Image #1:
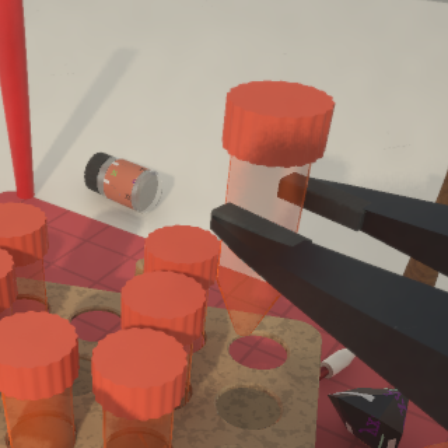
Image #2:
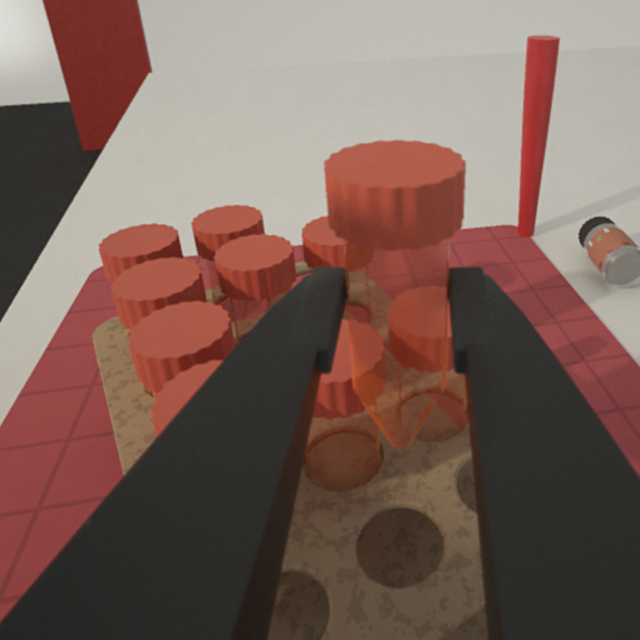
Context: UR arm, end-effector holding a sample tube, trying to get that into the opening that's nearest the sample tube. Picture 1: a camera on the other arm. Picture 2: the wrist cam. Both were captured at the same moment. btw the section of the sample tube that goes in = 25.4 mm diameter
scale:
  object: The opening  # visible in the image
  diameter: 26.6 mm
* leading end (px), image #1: (243,331)
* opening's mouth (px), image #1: (248,405)
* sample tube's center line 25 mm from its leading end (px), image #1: (252,275)
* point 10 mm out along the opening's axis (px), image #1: (251,386)
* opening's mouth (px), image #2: (399,541)
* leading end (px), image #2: (400,440)
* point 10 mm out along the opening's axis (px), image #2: (399,519)
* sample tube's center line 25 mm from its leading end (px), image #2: (399,372)
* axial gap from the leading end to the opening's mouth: 33 mm
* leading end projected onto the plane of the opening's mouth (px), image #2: (402,515)
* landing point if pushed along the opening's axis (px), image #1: (233,393)
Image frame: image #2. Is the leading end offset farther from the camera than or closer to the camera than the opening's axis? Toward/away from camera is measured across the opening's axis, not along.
farther
